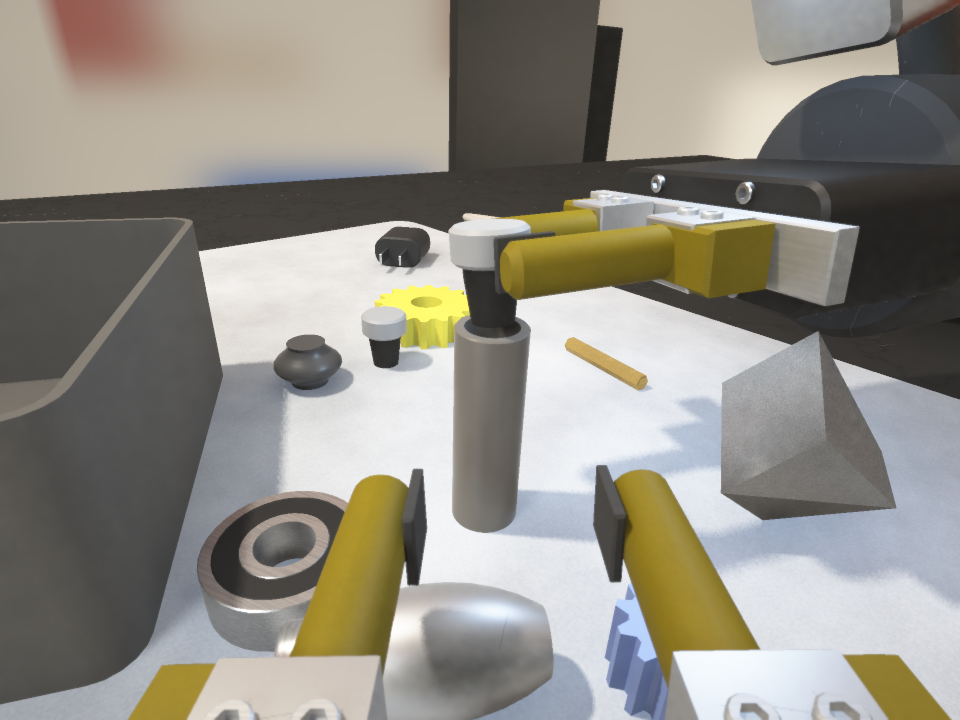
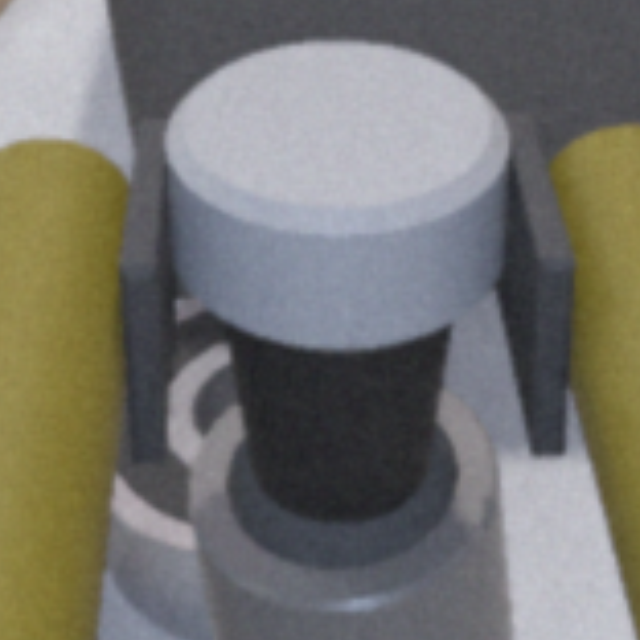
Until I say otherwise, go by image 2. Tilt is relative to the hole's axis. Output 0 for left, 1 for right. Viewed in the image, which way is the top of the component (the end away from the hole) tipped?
1
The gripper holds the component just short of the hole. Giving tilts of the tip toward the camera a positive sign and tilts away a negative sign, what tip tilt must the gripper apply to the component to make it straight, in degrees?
-3°
